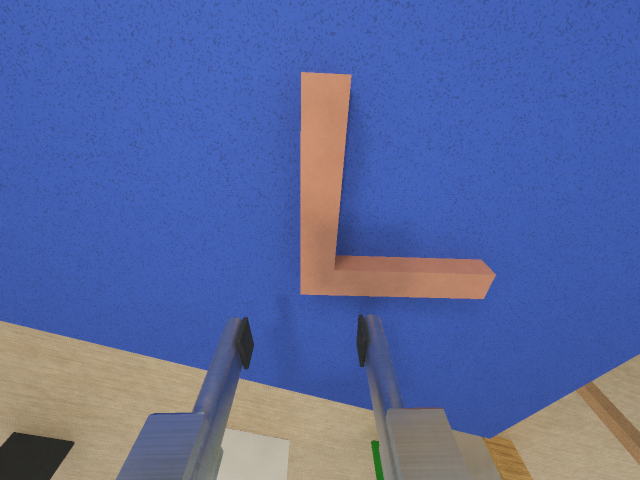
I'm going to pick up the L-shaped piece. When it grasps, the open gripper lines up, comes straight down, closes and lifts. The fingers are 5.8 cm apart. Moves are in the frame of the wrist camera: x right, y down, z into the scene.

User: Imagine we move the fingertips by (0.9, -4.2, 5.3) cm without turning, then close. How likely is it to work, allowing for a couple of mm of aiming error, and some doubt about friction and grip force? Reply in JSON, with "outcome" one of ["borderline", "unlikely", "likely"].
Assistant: {"outcome": "unlikely"}

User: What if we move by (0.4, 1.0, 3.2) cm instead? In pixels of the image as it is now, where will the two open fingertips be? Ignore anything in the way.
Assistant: (270, 328) and (356, 326)

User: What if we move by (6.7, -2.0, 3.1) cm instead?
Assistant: (363, 284) and (450, 282)
